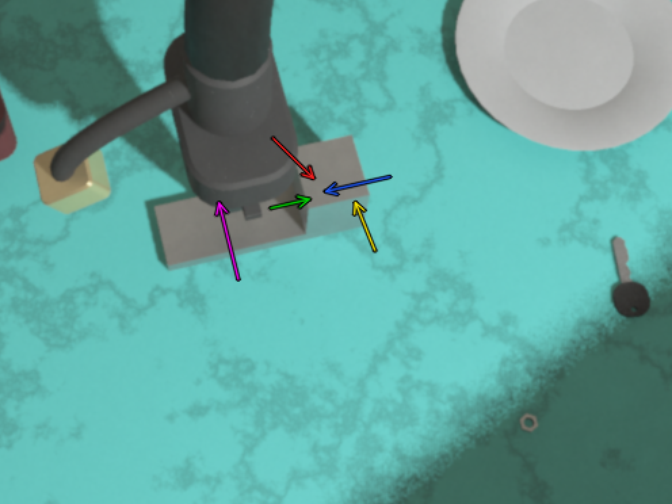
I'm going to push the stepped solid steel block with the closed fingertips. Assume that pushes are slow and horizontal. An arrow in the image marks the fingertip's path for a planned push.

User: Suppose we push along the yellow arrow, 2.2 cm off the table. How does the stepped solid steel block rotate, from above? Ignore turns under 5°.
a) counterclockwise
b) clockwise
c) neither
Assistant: a
